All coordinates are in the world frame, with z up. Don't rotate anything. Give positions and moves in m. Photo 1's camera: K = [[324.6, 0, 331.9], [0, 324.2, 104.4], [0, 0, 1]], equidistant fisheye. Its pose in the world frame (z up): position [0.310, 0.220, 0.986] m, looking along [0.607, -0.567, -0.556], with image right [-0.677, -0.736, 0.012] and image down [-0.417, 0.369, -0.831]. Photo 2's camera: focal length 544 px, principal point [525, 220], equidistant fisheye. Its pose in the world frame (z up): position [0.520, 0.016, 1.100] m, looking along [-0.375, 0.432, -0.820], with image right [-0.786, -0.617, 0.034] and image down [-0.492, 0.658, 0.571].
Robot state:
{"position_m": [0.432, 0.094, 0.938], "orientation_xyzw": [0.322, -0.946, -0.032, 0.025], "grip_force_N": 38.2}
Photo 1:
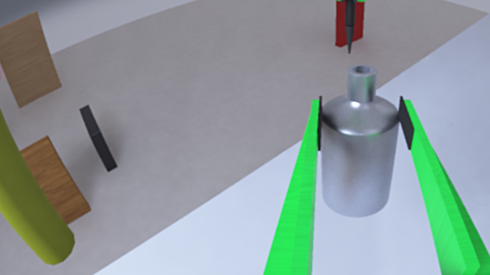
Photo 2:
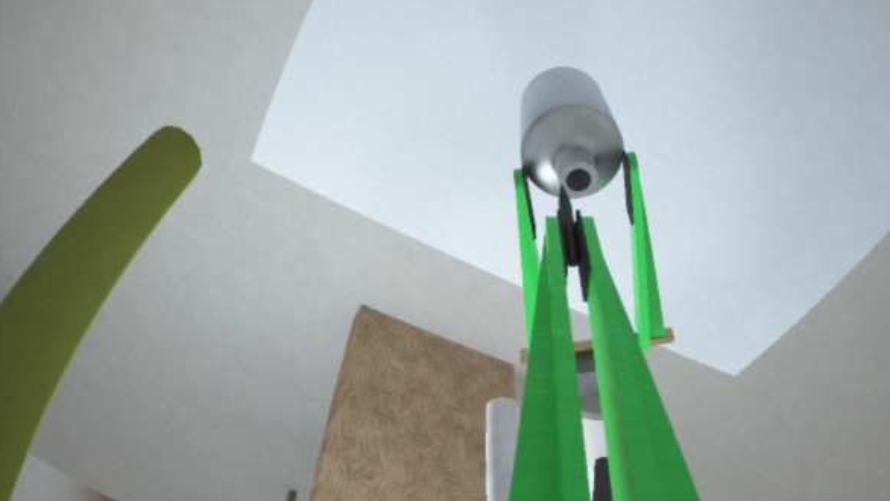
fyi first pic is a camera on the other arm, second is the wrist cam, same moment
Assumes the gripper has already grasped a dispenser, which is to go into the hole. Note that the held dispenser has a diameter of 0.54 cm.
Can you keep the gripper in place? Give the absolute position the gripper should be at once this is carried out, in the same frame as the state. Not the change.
[0.432, 0.094, 0.938]
